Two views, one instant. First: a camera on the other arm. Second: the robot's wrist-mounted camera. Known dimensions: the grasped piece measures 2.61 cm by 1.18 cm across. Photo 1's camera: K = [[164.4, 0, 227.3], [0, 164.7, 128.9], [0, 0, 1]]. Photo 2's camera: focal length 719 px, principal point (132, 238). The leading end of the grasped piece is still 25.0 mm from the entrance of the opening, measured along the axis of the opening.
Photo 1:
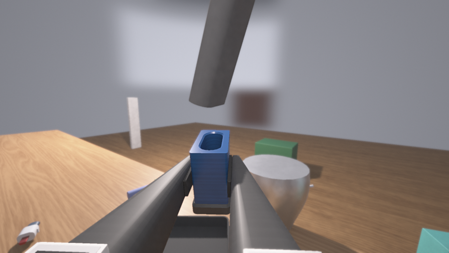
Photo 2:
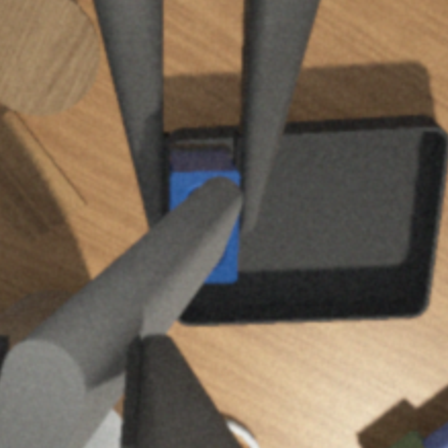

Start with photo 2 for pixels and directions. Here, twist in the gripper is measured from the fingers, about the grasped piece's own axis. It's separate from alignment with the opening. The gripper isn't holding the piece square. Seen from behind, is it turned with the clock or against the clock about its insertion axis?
It's turned with the clock.
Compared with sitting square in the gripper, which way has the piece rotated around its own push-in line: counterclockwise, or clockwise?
It has rotated clockwise, by 19 degrees.
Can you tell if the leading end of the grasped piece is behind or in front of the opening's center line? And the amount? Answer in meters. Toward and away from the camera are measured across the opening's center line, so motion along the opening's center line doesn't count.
0.0087 m in front
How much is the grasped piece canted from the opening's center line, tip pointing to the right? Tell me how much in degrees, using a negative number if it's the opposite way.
17
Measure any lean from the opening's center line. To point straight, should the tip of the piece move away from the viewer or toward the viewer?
toward
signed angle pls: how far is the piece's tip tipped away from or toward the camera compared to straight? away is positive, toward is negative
+5°
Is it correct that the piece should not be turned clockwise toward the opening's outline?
Yes
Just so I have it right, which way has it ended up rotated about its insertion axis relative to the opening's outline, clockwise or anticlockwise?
Clockwise
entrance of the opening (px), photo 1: (212, 139)
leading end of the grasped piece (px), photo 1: (208, 101)
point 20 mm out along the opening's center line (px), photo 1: (210, 107)
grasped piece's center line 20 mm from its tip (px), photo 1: (218, 61)
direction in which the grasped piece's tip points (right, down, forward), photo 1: [-0.29, 0.89, 0.34]
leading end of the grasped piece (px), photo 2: (210, 222)
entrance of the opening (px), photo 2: (204, 228)
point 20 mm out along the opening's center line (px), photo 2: (209, 249)
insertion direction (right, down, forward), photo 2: [0.03, -0.29, 0.96]
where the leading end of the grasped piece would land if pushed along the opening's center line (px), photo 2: (204, 199)
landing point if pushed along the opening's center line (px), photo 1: (210, 146)
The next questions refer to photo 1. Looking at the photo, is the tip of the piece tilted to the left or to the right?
To the left.
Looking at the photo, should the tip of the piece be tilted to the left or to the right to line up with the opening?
To the right.
